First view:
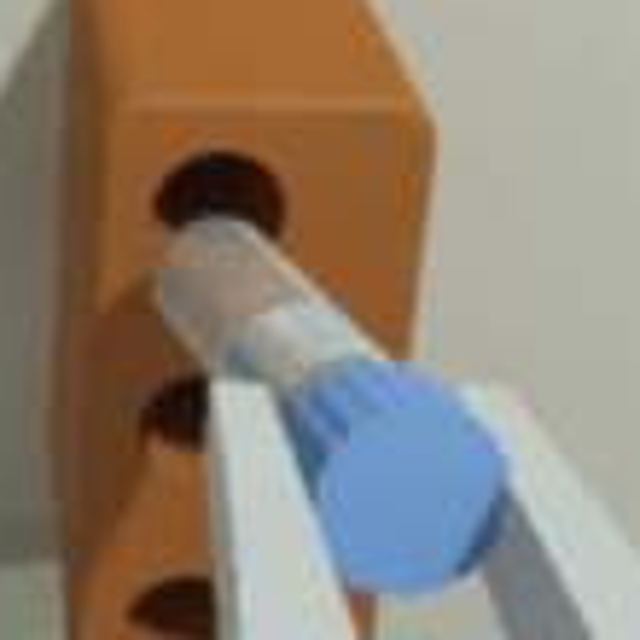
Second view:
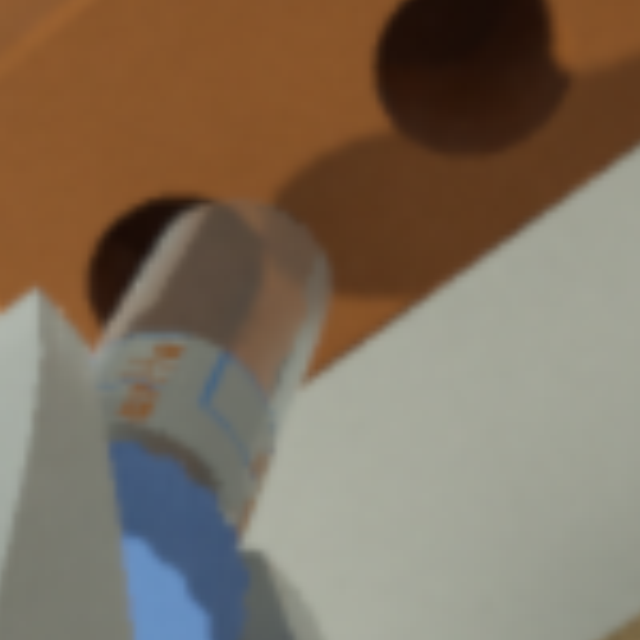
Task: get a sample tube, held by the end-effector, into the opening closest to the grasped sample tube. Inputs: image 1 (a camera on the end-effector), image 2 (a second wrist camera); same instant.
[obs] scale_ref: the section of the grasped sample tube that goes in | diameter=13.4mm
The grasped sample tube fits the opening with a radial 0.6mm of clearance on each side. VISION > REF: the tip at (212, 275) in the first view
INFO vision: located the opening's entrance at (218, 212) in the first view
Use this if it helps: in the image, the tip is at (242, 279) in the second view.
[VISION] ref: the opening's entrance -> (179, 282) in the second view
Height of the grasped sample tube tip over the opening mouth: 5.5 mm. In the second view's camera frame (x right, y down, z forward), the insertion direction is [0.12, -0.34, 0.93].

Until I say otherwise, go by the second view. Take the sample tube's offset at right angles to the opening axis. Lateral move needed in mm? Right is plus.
-4.7 mm
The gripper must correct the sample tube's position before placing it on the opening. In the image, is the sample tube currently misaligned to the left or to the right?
To the right
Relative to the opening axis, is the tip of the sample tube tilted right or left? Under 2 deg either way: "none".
right
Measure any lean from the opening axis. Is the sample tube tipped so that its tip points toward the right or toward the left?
Its tip points toward the right.
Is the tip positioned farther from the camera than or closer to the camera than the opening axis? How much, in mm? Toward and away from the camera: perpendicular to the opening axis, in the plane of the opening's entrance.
closer, 1.6 mm
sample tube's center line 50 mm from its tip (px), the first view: (375, 459)
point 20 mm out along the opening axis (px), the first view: (243, 300)
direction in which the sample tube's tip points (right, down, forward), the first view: [-0.12, -0.26, 0.96]
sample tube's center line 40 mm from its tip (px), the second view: (132, 504)
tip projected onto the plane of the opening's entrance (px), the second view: (238, 255)
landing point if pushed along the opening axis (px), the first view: (206, 252)
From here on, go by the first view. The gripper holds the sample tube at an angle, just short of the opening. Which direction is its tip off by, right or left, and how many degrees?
Left, 11 degrees
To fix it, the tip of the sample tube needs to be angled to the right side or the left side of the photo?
It needs to be angled to the right side.
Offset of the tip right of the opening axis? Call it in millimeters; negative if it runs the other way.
-2.4
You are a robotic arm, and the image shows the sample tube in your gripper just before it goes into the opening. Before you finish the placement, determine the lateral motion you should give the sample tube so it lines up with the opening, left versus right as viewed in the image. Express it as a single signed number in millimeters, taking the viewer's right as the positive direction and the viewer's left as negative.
+2.4 mm
